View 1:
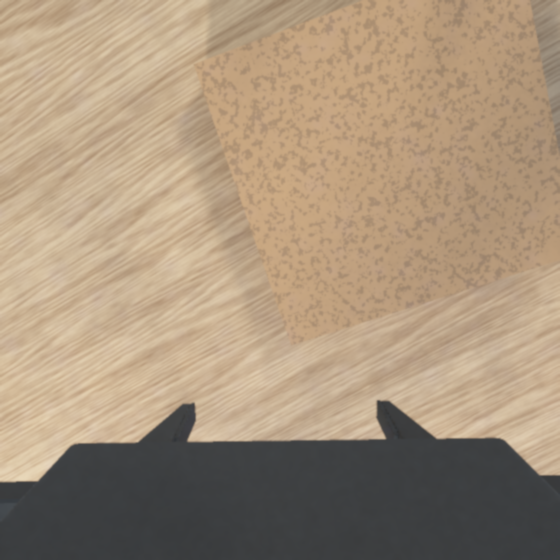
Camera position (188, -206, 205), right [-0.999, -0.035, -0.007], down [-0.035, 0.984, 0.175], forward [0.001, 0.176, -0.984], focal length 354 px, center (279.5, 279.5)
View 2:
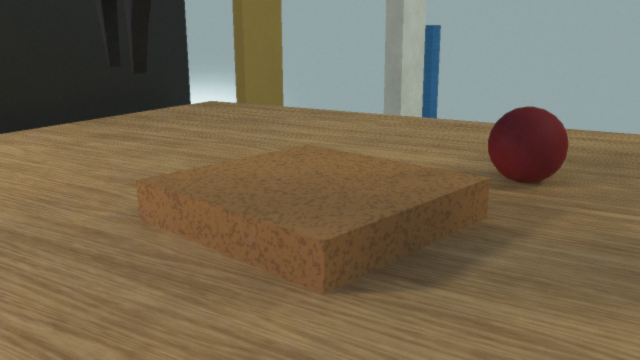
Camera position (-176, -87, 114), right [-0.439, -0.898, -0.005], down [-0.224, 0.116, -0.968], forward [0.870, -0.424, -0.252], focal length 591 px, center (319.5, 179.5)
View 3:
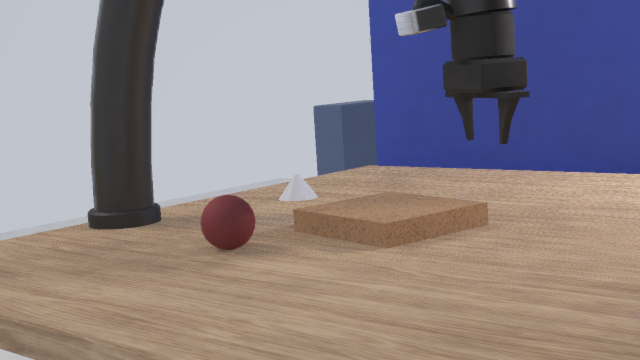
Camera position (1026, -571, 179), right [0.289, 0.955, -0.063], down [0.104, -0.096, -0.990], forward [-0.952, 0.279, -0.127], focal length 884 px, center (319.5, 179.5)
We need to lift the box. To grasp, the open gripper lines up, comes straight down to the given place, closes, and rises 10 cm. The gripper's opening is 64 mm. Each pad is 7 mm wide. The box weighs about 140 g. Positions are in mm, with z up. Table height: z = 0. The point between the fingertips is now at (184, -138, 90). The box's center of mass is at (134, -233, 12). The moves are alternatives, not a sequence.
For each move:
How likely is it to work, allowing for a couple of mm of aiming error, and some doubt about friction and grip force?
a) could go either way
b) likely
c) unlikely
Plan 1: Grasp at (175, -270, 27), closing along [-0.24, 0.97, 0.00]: c
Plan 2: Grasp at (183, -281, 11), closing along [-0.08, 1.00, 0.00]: c
